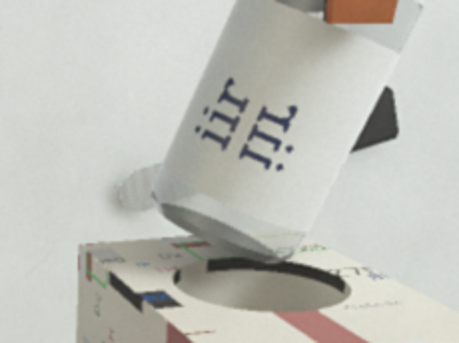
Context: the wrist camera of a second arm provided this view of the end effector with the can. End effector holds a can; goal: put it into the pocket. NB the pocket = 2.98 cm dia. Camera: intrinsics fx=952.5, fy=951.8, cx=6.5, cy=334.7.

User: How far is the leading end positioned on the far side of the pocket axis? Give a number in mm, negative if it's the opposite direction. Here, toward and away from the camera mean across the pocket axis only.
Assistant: +12
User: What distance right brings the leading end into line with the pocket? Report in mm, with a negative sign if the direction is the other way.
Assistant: +8
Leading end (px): (216, 232)
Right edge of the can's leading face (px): (279, 259)
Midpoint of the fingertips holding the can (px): (325, 16)
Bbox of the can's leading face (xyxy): [155, 203, 278, 263]
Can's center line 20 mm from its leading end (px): (267, 129)
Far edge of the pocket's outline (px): (260, 257)
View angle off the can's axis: 80°
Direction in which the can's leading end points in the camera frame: [-0.36, 0.86, 0.36]
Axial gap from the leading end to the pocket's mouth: 5 mm
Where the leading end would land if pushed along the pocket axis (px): (214, 259)
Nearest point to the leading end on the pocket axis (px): (262, 253)
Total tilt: 22°
